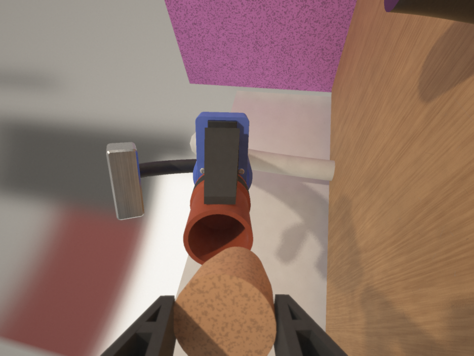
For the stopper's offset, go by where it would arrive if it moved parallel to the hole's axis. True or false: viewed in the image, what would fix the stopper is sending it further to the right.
False
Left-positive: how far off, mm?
-10.0 mm
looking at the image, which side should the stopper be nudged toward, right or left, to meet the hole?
left
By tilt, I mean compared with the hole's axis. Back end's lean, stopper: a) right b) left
b
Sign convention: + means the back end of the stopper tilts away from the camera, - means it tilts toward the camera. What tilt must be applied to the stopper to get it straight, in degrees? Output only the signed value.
+16
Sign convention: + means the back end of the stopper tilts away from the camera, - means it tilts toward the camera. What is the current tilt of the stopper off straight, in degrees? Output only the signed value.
-16
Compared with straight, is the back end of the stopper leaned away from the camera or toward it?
Toward the camera
